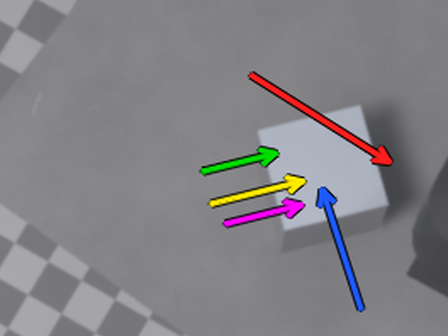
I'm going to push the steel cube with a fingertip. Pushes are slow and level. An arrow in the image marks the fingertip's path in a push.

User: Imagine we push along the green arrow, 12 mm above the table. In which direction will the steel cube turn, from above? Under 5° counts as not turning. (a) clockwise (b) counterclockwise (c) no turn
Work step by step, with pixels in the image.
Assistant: The push goes from [203, 171] to [275, 153].
In the image, it goes mostly right.
The center of mass is at [319, 181].
The push's line passes above the center of mass.
Pushing right, above the center of mass, turns it clockwise.
Answer: a
